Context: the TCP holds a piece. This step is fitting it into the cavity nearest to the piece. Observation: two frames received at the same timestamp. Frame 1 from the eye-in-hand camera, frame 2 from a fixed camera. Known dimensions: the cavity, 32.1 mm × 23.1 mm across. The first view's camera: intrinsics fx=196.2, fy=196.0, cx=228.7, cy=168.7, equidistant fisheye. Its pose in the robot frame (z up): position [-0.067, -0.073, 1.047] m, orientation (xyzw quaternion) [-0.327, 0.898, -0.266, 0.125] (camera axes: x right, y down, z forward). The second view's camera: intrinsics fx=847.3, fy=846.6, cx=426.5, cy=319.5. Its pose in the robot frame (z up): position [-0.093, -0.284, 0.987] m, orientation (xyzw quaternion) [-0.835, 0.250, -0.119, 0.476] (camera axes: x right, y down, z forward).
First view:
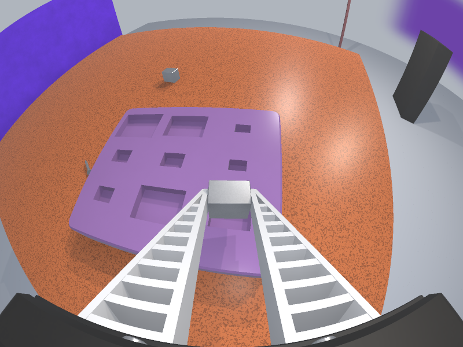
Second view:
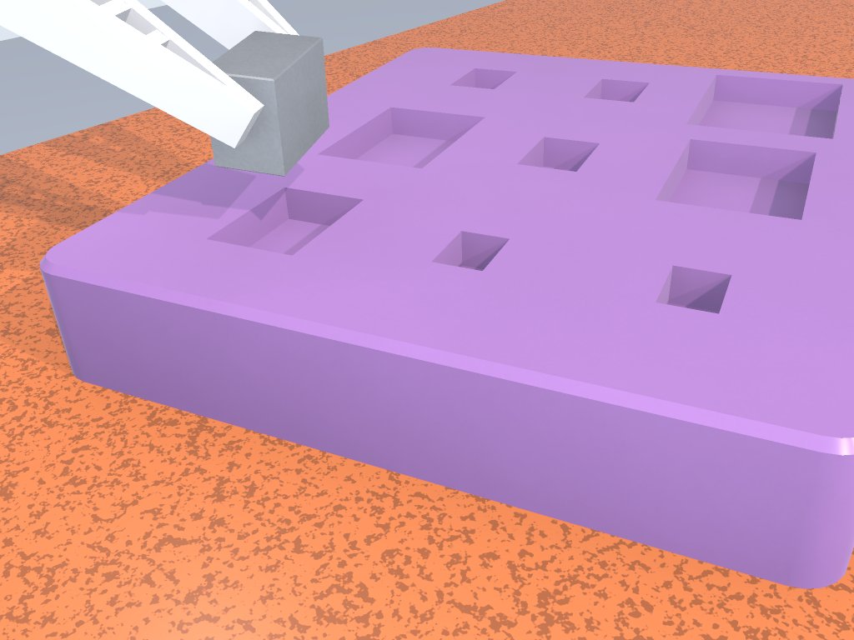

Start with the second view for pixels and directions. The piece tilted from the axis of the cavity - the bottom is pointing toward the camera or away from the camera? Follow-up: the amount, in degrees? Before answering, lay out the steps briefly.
If it were straight, the piece would be seen about 71° from end-on
It's seen about 65° from end-on
Its back end leans 71 - 65 = 6° toward the camera, so its bottom points away from the camera
Answer: 6 degrees away
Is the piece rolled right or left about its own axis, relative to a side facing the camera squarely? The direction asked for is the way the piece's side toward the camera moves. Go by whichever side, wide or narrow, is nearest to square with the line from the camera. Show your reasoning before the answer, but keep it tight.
Across its bottom, its midline runs from (241, 142) to (308, 151)
Square to the camera, that would run from (237, 150) to (311, 143)
So it's rolled about 28° left
Answer: left
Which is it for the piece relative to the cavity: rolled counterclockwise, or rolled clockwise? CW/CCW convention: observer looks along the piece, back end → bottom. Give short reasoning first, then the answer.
Across its bottom, its midline runs from (241, 142) to (308, 151)
Matched to the cavity, that would run from (244, 140) to (305, 153)
So it's rolled about 9° counterclockwise
Answer: counterclockwise
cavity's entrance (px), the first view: (230, 214)
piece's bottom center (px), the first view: (228, 207)
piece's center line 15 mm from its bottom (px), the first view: (229, 197)
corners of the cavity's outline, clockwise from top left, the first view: (212, 199), (252, 203), (249, 231), (207, 226)
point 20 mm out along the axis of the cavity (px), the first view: (229, 204)
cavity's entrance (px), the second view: (288, 218)
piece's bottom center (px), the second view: (274, 146)
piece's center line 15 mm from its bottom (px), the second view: (267, 83)
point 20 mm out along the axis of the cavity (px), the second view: (277, 136)
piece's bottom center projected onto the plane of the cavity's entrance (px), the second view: (284, 216)
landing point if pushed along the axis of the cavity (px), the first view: (229, 216)
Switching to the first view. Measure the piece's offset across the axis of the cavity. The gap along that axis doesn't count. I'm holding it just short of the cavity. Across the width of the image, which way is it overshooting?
To the left.
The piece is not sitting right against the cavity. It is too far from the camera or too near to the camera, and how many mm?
Too near to the camera, by 1.2 mm.
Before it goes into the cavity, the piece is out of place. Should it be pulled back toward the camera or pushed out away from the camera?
Pushed out
